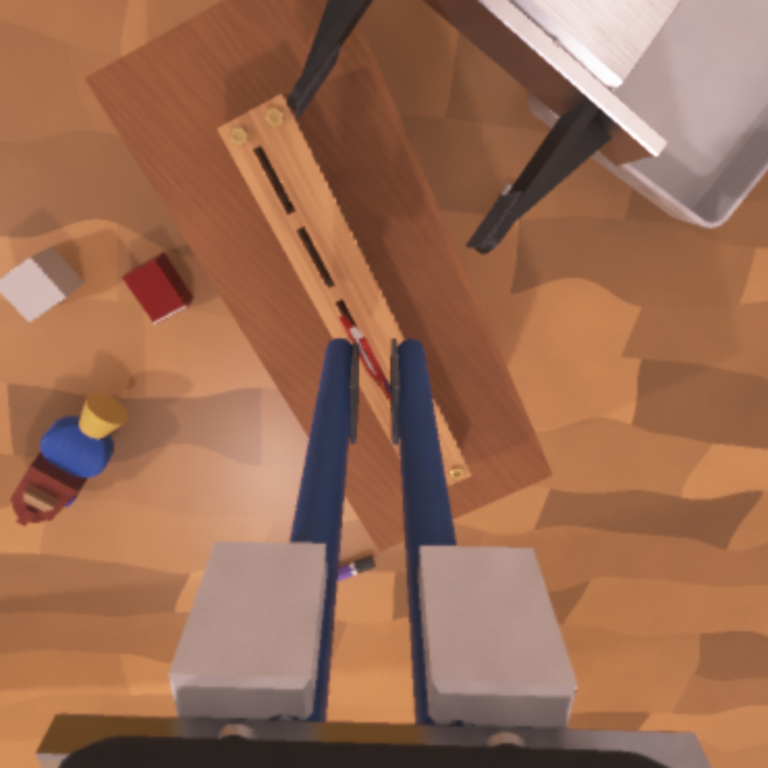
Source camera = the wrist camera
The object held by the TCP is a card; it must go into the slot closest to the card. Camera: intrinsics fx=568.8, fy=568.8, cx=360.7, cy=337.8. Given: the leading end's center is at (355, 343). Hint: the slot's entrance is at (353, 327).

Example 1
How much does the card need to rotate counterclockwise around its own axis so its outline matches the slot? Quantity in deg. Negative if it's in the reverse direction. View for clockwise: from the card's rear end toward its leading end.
1
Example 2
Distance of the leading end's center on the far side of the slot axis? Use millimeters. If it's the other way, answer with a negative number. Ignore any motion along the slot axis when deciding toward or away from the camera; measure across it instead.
-0.4
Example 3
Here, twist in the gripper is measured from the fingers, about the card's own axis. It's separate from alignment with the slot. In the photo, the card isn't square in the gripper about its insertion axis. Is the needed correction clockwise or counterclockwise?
Clockwise
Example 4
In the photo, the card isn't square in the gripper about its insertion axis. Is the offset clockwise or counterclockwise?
Counterclockwise
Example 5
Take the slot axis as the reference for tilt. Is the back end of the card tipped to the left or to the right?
right
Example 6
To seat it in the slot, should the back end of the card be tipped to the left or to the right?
left
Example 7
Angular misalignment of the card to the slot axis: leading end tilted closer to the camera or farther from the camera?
farther
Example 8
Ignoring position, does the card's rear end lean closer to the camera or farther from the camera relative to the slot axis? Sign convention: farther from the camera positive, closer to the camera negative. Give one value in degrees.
-3
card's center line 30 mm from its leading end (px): (378, 370)
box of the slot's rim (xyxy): [335, 298, 370, 355]
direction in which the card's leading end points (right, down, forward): [-0.25, -0.28, 0.93]
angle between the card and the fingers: 18°
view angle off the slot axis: 21°
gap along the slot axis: 16.9 mm
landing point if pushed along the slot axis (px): (352, 326)
